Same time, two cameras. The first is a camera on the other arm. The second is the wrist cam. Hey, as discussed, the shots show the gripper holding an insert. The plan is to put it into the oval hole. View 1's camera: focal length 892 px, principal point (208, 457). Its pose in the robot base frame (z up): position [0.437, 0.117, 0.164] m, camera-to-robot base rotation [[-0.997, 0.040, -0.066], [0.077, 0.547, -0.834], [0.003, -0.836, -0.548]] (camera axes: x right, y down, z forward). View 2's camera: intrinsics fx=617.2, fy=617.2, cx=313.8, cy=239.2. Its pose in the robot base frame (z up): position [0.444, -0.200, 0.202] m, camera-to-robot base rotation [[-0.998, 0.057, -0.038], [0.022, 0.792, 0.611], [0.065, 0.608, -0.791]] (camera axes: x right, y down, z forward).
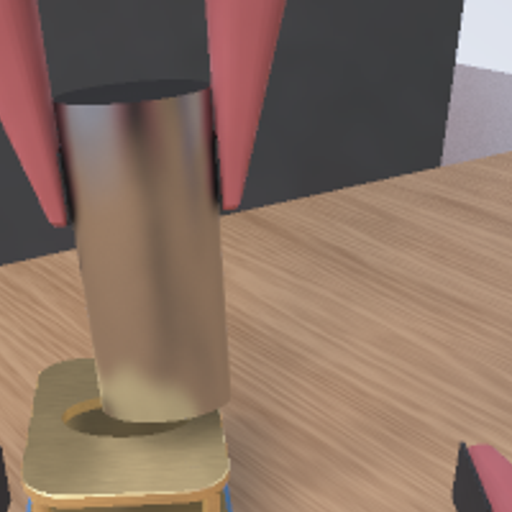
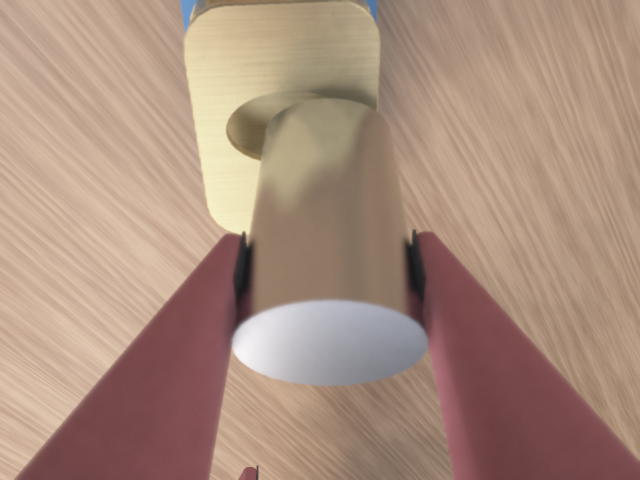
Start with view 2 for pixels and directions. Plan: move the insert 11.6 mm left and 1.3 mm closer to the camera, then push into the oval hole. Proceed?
No. Swing the insert's rear end 4 degrees right, pivoting on its tip. Then make that move, and push it straight in.
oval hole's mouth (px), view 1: (127, 414)
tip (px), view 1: (167, 400)
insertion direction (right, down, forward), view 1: [0.00, 0.84, 0.55]
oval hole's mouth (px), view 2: (289, 129)
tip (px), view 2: (327, 135)
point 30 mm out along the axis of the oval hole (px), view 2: (292, 180)
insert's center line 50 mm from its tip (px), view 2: (328, 235)
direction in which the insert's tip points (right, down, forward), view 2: [0.01, -0.61, 0.79]
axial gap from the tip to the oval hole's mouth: 4.7 mm
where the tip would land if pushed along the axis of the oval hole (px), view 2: (326, 128)
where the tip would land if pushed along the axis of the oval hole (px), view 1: (167, 414)
